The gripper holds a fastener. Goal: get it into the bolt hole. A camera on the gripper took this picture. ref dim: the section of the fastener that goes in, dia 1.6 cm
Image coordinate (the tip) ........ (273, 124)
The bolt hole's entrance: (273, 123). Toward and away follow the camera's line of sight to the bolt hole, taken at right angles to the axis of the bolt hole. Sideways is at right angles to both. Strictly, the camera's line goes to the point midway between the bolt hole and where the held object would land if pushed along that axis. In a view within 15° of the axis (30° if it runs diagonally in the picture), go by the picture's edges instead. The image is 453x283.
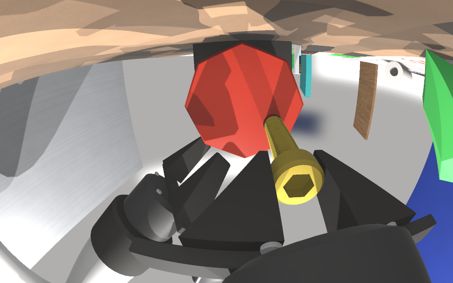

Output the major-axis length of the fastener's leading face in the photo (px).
18 px
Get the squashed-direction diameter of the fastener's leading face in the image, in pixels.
17 px
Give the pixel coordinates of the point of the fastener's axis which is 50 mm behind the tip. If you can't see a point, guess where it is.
(286, 154)
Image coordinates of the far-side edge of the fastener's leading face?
(277, 132)
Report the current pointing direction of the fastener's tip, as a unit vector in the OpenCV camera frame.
[0.09, -0.41, 0.91]
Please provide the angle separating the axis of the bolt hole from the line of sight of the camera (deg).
21 degrees
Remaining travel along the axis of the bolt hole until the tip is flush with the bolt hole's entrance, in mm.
2.4 mm
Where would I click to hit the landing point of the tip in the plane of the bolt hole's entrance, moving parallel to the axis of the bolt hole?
(273, 123)
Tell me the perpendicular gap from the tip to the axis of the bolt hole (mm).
0.2 mm
